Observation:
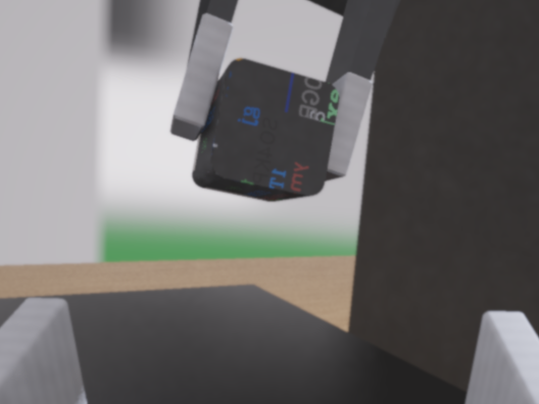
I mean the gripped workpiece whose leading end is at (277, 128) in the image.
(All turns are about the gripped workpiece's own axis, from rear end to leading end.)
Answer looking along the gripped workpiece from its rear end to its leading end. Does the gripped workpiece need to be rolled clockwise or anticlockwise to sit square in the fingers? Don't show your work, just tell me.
Anticlockwise
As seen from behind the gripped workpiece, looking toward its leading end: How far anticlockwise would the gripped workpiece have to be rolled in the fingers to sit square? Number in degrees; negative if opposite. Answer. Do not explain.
6
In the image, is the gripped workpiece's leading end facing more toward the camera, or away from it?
Toward
